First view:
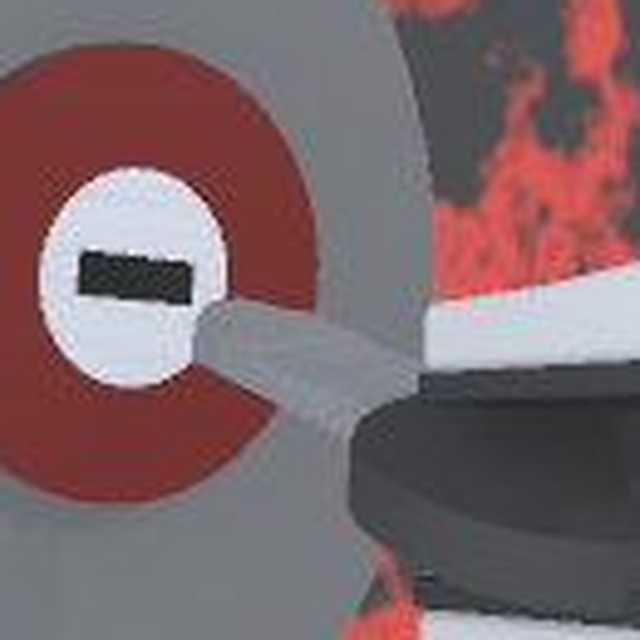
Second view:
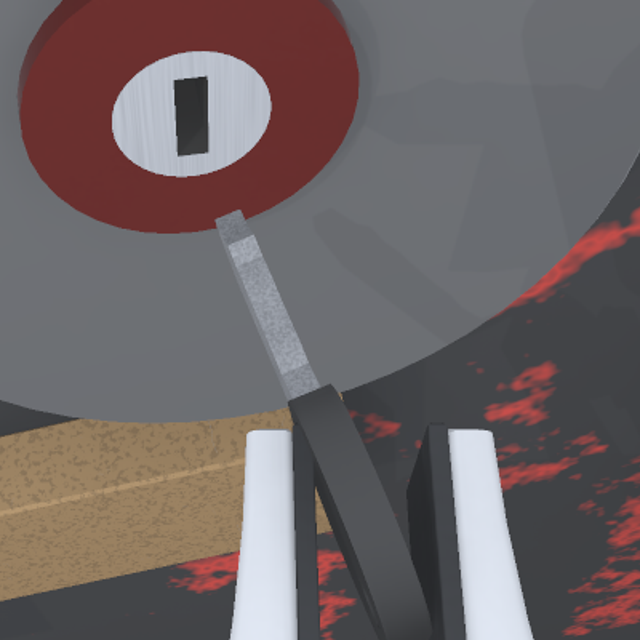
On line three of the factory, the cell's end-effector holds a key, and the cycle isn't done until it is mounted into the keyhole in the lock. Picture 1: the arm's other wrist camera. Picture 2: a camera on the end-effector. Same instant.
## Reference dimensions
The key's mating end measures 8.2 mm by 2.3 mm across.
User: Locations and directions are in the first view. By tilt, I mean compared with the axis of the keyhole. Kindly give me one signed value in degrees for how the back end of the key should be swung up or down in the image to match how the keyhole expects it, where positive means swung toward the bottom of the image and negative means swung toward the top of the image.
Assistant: -10°
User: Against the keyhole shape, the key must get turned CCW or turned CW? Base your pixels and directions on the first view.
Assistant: CW
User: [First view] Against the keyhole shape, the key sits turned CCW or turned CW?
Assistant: CCW
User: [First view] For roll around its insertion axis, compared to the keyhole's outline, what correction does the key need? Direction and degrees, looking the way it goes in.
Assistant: Clockwise 12°
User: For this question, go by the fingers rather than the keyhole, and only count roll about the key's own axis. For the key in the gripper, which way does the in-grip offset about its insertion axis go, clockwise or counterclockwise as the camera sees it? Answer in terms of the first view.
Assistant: counterclockwise
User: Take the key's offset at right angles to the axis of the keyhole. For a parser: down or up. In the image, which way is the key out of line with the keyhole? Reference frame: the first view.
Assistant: down
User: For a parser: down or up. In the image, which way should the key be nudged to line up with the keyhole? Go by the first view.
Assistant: up
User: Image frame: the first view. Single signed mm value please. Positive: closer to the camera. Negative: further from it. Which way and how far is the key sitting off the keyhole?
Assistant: 0.7
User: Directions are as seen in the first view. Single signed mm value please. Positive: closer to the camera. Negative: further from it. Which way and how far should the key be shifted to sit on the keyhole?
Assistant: -0.7
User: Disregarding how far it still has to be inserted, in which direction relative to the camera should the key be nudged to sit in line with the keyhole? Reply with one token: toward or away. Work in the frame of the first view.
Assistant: away
